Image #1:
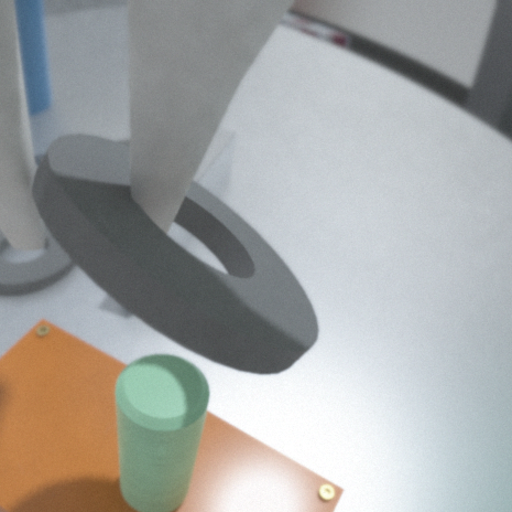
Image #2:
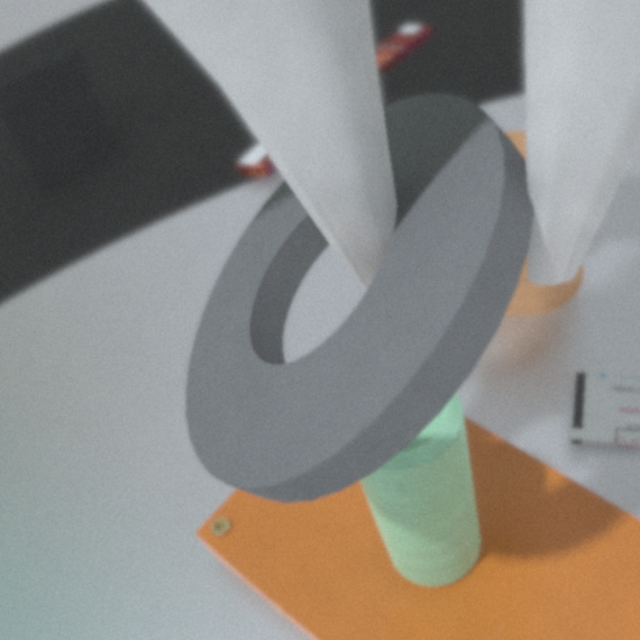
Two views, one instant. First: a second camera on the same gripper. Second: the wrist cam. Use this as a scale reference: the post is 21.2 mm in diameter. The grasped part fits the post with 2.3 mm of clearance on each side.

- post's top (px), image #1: (163, 384)
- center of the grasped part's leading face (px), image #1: (177, 251)
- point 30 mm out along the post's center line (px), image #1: (171, 281)
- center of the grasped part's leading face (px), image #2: (348, 292)
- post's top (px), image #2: (399, 409)
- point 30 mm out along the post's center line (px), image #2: (367, 277)
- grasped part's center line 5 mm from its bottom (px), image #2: (320, 274)
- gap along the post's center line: 32 mm
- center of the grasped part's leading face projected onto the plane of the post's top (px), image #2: (388, 436)
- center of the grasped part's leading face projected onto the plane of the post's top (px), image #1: (167, 365)

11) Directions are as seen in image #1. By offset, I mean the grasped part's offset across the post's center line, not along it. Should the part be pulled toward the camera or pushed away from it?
pulled

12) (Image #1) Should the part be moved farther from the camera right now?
No

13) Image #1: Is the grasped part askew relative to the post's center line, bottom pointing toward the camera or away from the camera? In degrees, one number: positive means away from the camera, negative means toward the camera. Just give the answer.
-14

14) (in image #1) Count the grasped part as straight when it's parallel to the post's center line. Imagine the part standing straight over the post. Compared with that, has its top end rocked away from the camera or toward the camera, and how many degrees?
Away from the camera, 14 degrees.

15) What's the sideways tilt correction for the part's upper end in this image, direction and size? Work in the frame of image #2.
Right, 34°

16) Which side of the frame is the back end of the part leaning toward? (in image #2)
Left

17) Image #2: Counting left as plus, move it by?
-3 mm

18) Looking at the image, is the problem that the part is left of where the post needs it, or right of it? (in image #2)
It's left of it.
